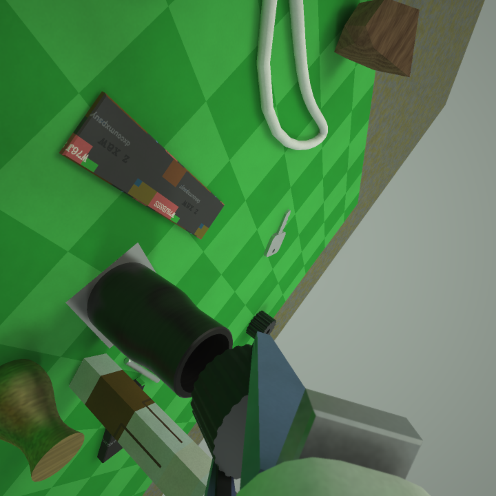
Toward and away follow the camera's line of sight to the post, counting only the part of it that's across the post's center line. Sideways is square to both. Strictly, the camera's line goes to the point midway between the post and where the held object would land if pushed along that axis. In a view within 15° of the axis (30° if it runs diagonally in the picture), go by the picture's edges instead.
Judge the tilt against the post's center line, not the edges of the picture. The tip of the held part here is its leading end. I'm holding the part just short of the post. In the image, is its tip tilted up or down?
Up
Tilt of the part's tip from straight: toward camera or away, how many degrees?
Away, 22°
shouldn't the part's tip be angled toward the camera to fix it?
yes
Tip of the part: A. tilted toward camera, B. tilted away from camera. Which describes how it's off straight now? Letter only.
B
